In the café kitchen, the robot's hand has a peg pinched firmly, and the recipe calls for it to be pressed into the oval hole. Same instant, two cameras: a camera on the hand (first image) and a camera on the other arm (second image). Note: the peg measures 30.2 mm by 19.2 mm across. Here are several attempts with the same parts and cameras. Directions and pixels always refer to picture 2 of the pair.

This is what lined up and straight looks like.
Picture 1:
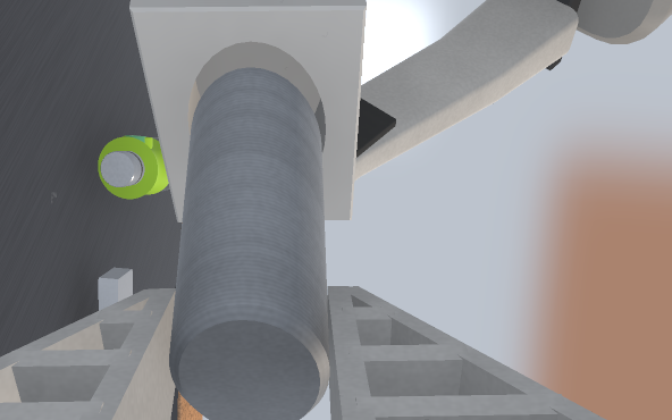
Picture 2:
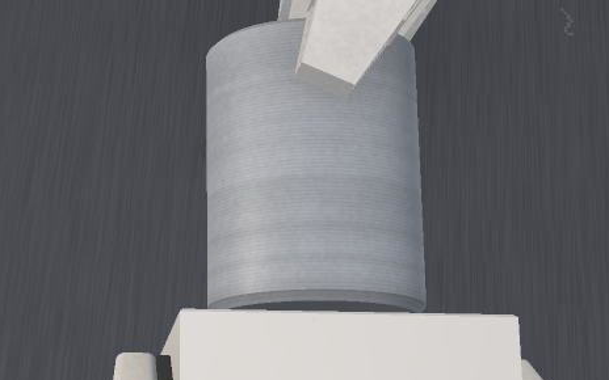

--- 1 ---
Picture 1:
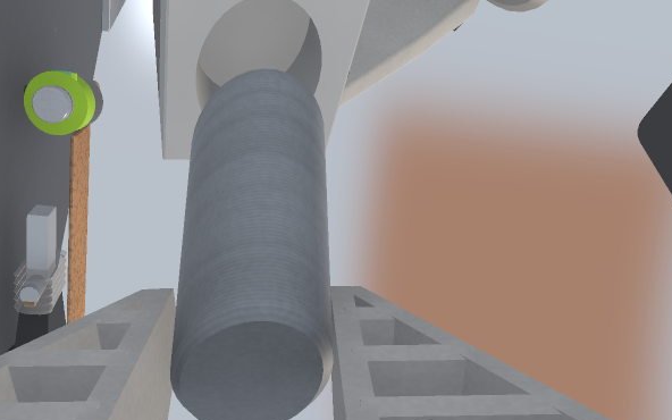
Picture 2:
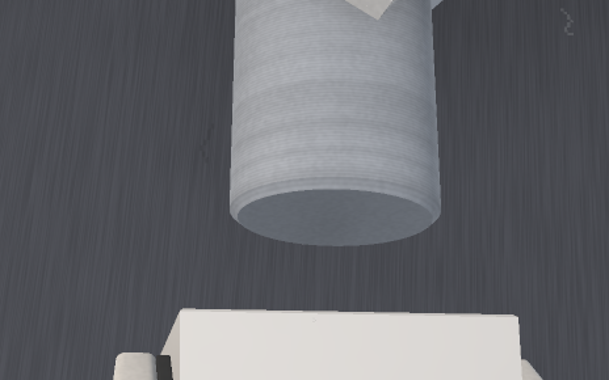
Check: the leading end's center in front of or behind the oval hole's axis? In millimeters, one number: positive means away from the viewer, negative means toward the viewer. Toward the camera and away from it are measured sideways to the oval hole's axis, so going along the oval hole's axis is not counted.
3.6
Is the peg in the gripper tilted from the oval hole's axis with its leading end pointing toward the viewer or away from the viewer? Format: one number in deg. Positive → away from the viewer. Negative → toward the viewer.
-9
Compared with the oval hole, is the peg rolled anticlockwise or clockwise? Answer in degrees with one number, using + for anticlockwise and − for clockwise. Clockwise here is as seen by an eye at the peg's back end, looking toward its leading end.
-3

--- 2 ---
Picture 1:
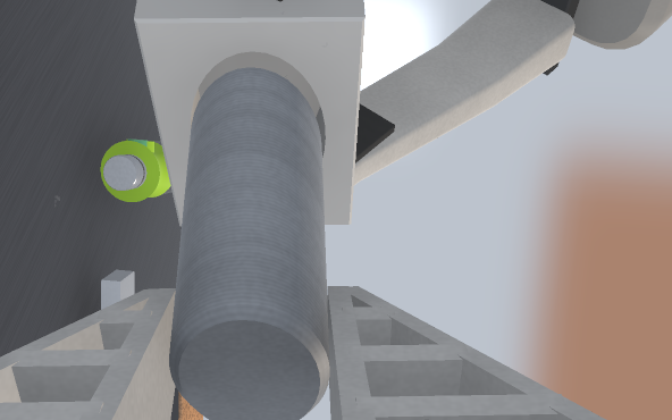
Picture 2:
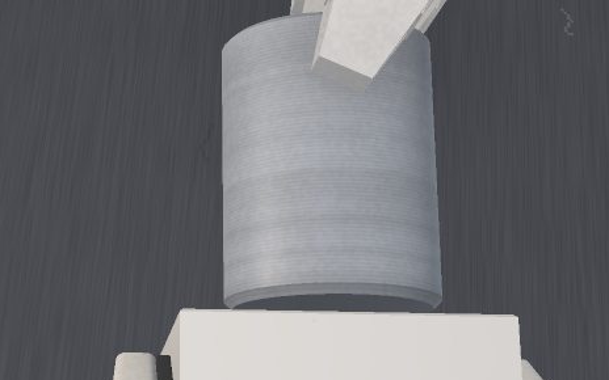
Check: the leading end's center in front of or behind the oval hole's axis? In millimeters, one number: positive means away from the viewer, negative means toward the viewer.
0.6
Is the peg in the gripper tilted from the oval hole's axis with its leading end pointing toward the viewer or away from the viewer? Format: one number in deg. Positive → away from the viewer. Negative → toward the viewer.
0
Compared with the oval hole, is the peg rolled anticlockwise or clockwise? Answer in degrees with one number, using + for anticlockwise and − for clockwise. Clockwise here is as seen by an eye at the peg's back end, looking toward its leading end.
0
